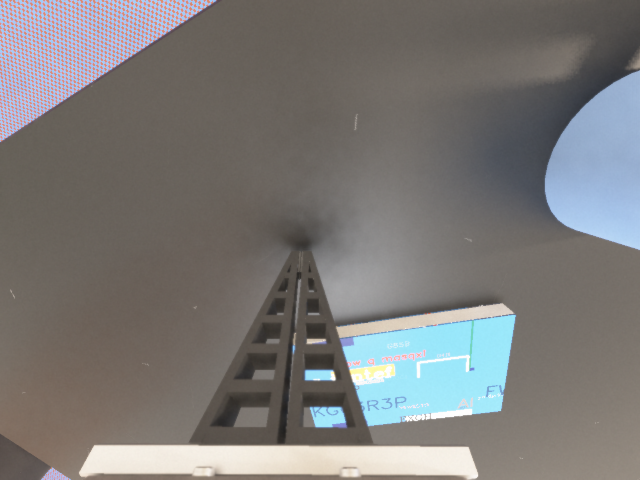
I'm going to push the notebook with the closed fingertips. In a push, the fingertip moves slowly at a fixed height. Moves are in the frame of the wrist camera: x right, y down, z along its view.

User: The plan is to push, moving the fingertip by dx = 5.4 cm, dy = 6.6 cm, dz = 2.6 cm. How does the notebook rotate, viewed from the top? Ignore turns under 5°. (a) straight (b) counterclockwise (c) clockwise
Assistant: a

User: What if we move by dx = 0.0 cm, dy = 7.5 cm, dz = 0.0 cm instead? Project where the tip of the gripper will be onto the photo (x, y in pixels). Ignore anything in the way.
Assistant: [301, 395]

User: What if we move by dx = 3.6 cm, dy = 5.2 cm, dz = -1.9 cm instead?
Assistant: [377, 373]
